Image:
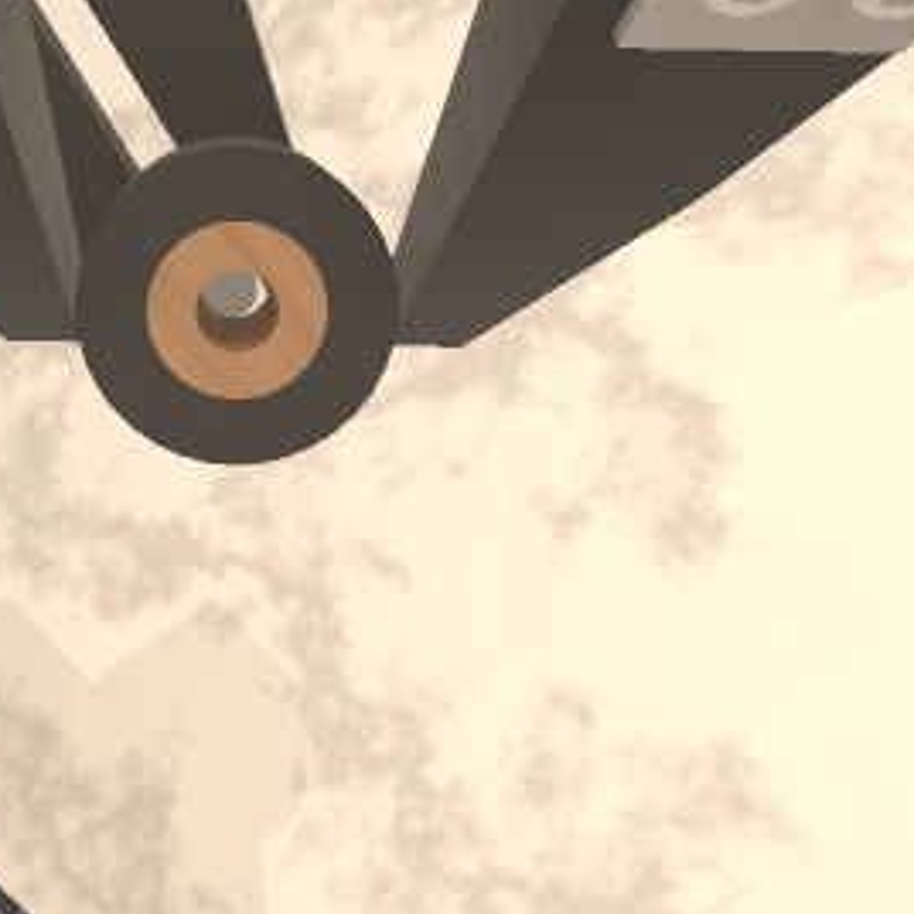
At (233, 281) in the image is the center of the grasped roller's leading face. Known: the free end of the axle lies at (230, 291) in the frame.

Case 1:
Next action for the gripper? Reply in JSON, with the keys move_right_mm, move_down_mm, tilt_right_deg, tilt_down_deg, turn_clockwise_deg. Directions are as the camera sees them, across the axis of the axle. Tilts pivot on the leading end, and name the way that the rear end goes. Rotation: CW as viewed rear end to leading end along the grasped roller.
{"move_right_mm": -0.4, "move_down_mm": 1.4, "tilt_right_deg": 0, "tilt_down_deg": 0, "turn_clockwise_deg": 0}
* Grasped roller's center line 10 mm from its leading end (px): (235, 296)
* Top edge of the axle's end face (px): (230, 271)
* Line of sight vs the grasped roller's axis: 10°
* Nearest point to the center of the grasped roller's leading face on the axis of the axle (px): (230, 292)
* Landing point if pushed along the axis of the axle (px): (233, 280)
